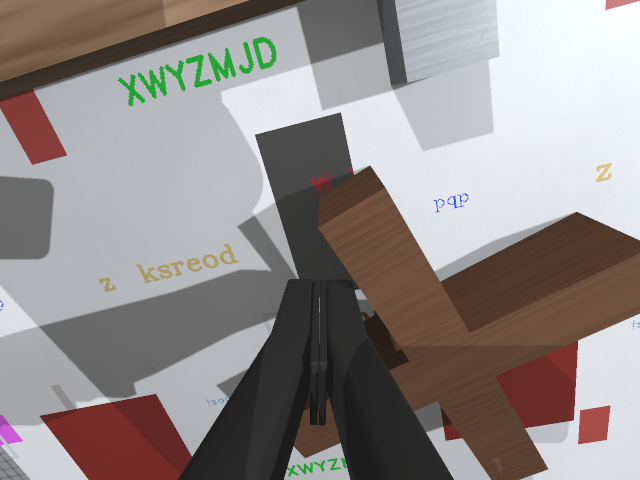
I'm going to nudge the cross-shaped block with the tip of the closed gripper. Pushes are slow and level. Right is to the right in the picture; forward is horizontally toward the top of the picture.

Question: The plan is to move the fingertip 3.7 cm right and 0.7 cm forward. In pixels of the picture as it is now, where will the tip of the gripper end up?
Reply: [423, 289]

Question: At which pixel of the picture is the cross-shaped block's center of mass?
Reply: [437, 337]

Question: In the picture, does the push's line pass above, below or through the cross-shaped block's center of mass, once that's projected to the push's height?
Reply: Above it

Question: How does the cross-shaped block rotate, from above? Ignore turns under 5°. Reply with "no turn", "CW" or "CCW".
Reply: CW

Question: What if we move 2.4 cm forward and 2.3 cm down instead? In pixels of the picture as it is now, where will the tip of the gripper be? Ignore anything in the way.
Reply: [320, 222]

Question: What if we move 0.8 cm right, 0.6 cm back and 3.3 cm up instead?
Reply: [347, 386]
